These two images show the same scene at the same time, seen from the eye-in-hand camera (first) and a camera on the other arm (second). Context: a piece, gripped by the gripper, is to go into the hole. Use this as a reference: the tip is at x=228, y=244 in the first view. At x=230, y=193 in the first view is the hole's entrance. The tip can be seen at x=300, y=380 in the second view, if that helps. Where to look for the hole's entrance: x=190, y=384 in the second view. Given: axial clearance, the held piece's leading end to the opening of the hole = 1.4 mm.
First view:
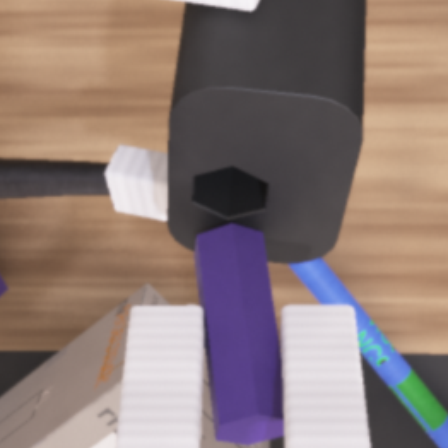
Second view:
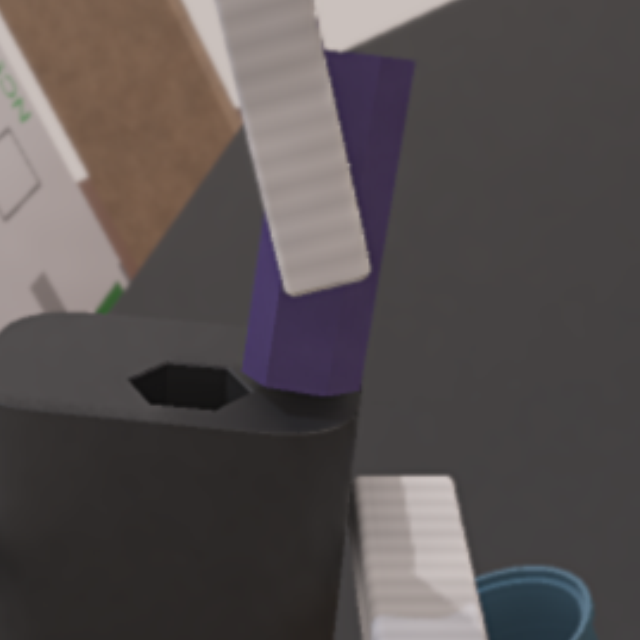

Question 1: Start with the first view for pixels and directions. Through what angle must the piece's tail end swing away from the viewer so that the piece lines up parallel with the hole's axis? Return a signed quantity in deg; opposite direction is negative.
-3
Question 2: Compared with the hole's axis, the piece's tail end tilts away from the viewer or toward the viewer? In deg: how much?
Away, 3°
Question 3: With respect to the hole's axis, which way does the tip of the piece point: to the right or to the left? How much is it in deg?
Left, 11°
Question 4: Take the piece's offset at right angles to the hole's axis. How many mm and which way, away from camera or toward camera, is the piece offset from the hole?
11 mm away from the camera.
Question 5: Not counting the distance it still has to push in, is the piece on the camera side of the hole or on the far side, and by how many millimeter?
On the far side, 11 mm.
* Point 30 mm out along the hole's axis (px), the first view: x=212, y=364
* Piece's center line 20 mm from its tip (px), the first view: x=242, y=354
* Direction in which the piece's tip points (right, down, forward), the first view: [-0.11, -0.90, 0.42]
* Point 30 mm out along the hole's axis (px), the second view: x=204, y=93
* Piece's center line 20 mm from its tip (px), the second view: x=331, y=184
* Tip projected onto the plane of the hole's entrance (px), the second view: x=299, y=393
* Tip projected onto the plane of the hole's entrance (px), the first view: x=228, y=236
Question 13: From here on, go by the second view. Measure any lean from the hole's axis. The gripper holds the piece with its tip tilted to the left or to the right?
The tip is tilted to the left.
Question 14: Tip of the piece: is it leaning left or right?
Left.
